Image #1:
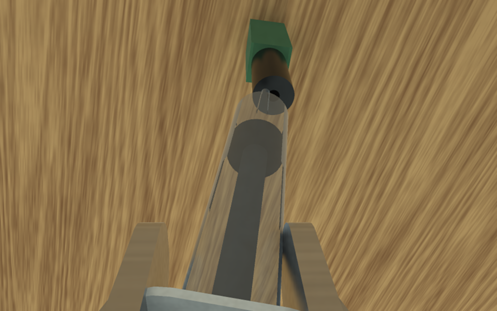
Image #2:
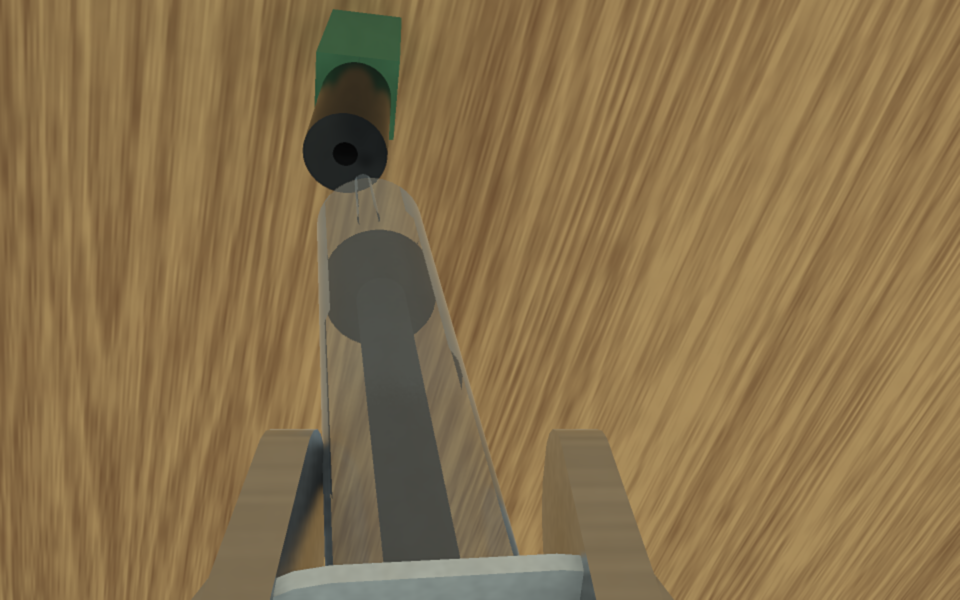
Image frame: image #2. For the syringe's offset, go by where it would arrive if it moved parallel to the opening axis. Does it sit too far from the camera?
Yes.
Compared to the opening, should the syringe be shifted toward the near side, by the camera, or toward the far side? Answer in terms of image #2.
Toward the near side, 2 mm.
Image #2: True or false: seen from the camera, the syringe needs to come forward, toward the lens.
True
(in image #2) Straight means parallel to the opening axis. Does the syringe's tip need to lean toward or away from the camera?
It needs to lean toward the camera.
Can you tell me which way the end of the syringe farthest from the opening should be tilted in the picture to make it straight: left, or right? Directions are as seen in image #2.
Left
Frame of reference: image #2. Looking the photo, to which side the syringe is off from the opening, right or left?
Right
